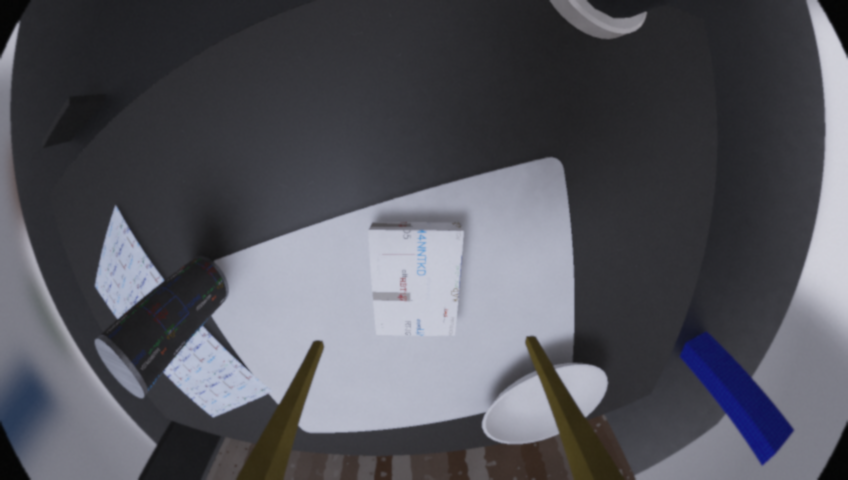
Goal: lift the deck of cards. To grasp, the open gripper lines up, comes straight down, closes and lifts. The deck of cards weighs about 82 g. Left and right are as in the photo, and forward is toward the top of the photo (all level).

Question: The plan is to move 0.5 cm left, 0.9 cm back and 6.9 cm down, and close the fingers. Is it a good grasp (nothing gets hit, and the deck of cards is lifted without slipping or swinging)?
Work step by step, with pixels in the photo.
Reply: Open fingertips: (345, 290) and (488, 288)
Their height above the table: 2.0 cm
Way in: clear.
Between the pads: nothing. They close 0.2 cm short of it.
Answer: No

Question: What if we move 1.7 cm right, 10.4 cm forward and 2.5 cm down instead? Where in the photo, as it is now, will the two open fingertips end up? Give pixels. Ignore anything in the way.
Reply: (346, 127) and (564, 130)

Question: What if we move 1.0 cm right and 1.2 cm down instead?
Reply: (345, 330) and (535, 323)
